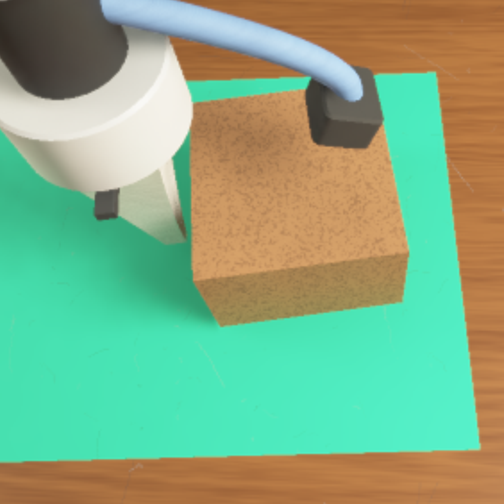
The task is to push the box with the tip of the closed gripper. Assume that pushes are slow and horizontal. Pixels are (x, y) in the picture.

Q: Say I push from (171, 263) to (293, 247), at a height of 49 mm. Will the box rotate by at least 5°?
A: Yes
